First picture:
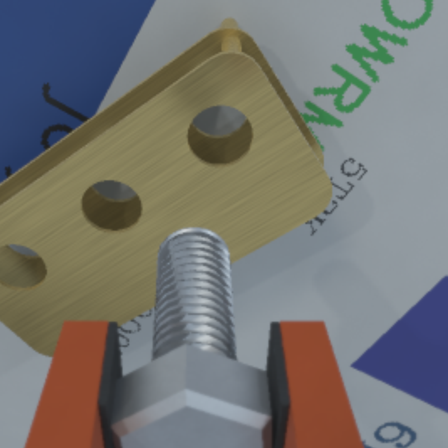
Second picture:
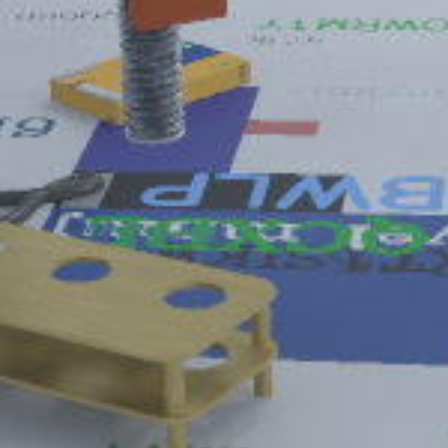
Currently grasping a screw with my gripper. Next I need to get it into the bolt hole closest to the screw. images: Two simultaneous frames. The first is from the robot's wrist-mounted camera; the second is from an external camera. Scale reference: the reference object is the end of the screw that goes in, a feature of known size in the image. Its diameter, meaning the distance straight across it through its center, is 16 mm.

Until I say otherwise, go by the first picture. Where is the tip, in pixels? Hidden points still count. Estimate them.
(194, 256)

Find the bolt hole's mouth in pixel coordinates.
(220, 137)

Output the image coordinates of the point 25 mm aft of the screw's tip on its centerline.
(194, 333)

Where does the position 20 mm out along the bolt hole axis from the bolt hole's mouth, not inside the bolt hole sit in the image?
(222, 176)

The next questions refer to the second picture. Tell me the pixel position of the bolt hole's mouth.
(194, 295)

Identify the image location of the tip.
(155, 134)

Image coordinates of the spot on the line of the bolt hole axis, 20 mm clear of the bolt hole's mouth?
(191, 224)

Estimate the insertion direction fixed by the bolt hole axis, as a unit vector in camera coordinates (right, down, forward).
[0.07, 0.95, 0.31]

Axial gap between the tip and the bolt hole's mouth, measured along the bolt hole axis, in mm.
43.5 mm

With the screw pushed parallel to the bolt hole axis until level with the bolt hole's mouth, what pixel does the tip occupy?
(163, 290)

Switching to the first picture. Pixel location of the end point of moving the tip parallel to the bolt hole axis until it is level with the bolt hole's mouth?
(194, 159)

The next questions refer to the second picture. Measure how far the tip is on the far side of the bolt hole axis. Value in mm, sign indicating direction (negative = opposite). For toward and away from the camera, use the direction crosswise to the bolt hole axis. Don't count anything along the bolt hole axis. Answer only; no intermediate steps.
4.1

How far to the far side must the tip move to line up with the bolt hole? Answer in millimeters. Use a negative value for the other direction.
-4.1

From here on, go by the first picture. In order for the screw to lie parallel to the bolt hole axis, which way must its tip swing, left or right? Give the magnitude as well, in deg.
0°

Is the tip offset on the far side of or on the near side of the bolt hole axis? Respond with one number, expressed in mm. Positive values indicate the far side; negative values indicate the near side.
5.8

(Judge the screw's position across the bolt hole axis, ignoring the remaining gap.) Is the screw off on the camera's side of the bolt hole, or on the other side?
the other side
